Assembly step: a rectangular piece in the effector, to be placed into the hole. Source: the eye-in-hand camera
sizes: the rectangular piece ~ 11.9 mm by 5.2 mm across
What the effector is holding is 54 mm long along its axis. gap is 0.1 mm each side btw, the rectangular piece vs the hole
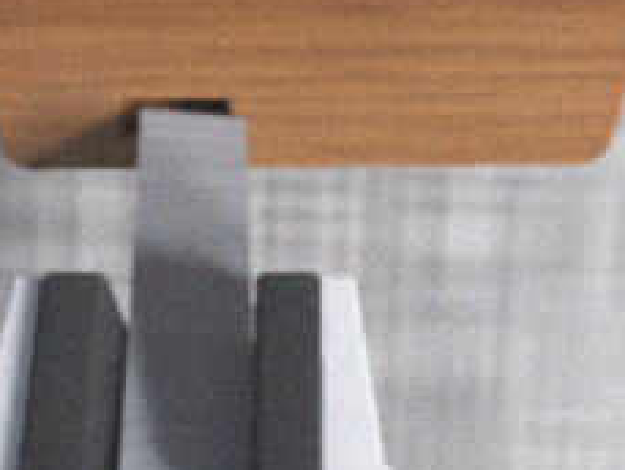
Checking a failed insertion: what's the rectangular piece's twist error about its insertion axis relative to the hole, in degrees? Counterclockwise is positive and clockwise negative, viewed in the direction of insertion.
-10°

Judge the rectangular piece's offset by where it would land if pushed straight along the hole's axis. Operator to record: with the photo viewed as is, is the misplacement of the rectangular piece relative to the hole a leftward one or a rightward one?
Rightward

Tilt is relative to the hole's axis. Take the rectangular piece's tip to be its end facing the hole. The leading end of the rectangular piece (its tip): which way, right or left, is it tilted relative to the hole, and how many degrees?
Left, 2°

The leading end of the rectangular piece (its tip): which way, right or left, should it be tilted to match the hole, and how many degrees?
Right, 2°

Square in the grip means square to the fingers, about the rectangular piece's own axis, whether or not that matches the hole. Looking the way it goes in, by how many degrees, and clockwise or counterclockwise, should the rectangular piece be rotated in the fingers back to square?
It should be rotated 10° counterclockwise back to square.

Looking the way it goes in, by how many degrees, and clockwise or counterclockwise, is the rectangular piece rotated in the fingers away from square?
It's rotated 10° clockwise away from square.
